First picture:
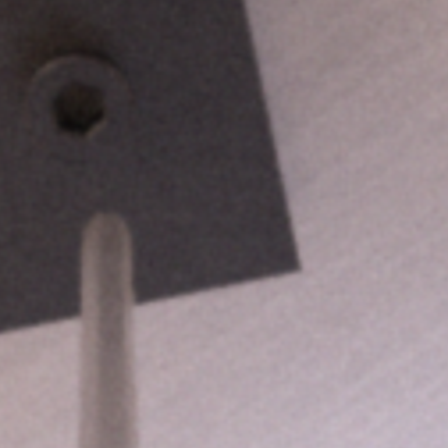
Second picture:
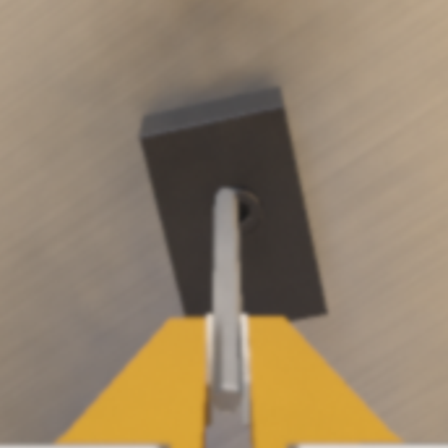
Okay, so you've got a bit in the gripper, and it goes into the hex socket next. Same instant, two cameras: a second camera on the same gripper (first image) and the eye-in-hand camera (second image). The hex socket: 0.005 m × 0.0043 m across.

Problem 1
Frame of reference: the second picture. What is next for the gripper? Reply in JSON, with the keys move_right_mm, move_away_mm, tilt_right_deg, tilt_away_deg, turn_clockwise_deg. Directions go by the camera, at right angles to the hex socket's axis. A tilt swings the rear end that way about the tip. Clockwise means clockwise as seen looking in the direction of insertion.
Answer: {"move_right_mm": 2.2, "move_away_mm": 8.0, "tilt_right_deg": 0, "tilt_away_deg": 2, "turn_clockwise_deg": 9}
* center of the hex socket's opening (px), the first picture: [78, 110]
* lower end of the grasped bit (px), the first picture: [106, 233]
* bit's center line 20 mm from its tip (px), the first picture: [107, 313]
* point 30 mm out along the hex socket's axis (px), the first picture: [72, 198]
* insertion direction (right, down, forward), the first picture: [0.03, -0.23, 0.97]
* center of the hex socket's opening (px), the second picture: [237, 213]
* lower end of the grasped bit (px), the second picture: [226, 197]
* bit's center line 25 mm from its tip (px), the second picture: [226, 242]
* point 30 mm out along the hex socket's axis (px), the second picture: [241, 273]
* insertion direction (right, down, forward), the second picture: [0.01, -0.30, 0.95]
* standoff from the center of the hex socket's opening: 11.9 mm
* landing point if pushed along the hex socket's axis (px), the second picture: [225, 177]
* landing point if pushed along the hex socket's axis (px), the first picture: [107, 196]

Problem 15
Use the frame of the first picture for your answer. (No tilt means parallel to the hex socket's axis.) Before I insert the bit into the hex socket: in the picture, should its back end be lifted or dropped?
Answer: Lifted

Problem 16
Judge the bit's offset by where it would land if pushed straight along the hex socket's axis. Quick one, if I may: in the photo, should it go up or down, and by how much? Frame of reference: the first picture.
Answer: Up, 7.8 mm

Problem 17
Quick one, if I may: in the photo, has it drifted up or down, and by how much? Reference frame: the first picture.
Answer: Down, 7.8 mm
